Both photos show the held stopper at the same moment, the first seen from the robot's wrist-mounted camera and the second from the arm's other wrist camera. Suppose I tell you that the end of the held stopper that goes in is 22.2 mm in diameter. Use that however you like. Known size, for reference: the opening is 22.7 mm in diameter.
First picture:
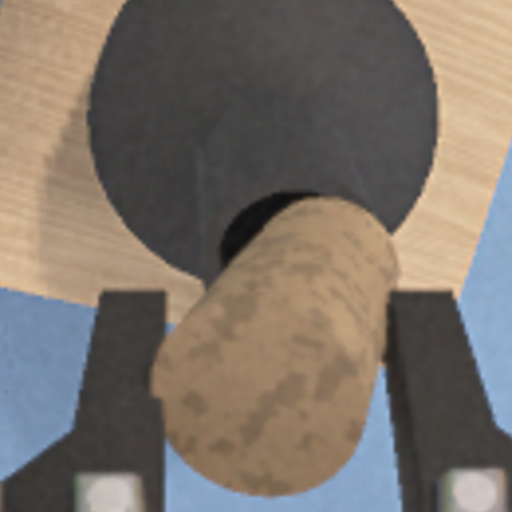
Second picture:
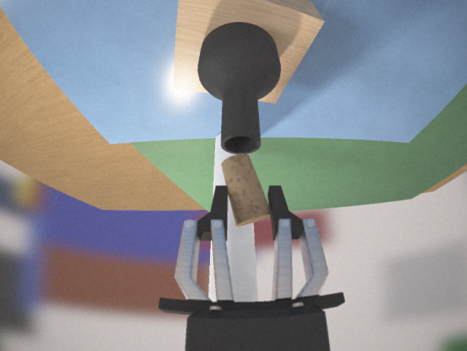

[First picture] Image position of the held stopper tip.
(326, 268)

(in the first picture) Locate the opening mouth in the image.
(293, 263)

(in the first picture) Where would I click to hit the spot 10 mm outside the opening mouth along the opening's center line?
(299, 290)

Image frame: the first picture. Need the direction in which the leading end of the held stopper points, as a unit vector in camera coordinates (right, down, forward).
[0.28, -0.31, 0.91]

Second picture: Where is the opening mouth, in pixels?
(240, 145)

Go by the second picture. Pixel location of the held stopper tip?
(235, 161)

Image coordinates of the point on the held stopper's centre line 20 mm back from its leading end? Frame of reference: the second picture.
(244, 188)

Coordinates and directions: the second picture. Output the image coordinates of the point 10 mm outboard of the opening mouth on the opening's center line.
(241, 158)

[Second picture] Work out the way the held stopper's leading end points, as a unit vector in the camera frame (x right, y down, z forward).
[-0.28, -0.90, 0.33]

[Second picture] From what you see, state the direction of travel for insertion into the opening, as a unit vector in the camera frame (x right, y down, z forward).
[0.00, -0.92, 0.38]

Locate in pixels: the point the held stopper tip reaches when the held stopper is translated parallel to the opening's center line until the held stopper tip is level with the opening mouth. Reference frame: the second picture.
(235, 147)

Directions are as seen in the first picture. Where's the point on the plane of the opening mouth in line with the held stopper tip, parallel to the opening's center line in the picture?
(319, 240)

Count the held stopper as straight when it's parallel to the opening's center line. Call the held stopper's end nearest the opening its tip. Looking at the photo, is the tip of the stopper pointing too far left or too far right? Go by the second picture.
It's pointing too far left.

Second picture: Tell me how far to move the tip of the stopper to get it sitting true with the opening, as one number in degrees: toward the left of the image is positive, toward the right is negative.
-16°

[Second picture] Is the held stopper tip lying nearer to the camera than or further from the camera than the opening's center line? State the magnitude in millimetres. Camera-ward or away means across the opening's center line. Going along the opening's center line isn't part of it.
3.5 mm further

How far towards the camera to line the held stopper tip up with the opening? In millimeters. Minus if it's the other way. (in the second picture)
3.5

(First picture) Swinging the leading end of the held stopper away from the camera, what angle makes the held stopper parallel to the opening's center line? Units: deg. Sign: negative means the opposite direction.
-6

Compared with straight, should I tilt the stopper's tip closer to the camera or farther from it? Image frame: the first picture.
Closer to the camera.
